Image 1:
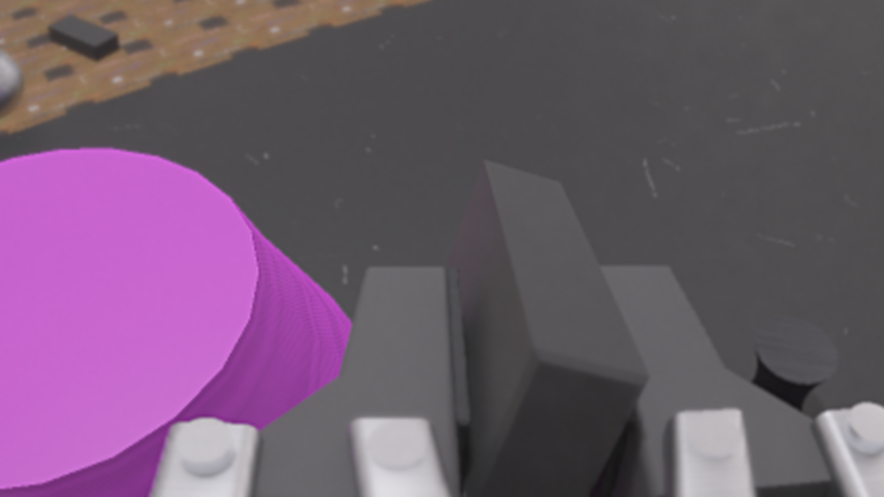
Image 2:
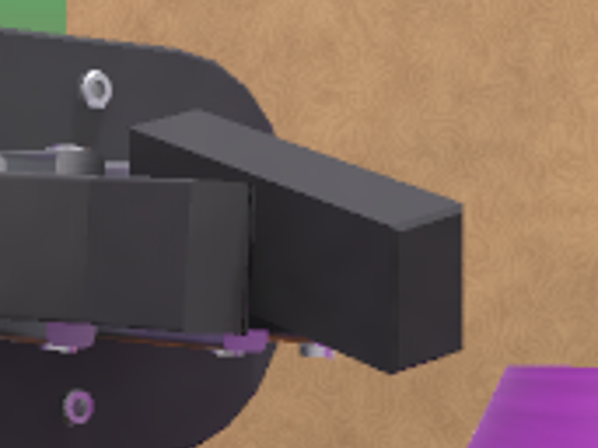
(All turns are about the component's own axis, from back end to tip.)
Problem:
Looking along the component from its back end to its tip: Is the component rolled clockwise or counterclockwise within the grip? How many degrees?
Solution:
clockwise, 17°
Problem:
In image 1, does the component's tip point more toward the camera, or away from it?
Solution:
away
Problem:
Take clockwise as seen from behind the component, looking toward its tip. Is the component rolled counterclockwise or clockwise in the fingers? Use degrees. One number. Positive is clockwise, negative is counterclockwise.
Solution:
17
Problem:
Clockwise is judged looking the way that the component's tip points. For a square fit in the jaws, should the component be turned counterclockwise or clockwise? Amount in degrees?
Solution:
counterclockwise, 17°
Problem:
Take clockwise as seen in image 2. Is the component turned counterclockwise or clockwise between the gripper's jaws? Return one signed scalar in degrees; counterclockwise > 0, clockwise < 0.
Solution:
17
